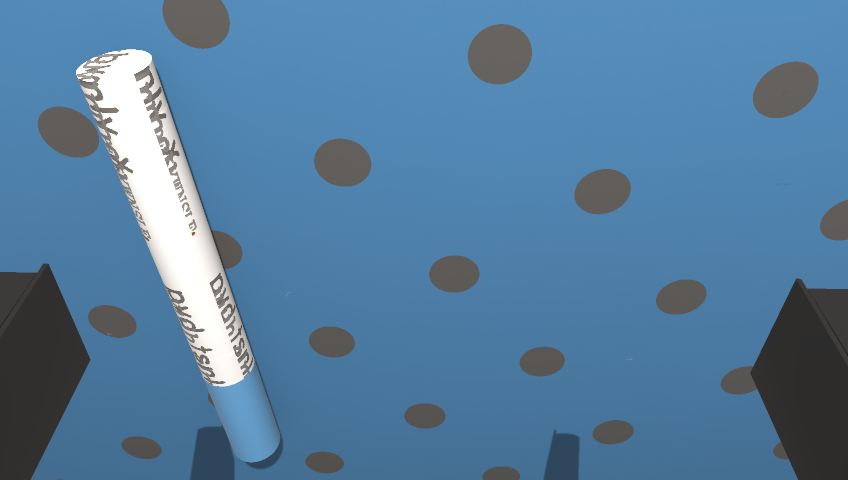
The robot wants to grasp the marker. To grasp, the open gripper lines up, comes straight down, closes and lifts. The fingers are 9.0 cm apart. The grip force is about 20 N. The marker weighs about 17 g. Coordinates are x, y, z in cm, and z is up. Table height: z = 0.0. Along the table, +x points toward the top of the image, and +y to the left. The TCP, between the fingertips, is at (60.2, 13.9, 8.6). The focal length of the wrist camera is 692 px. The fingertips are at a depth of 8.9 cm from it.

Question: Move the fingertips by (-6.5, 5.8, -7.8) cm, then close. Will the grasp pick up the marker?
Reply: Yes.
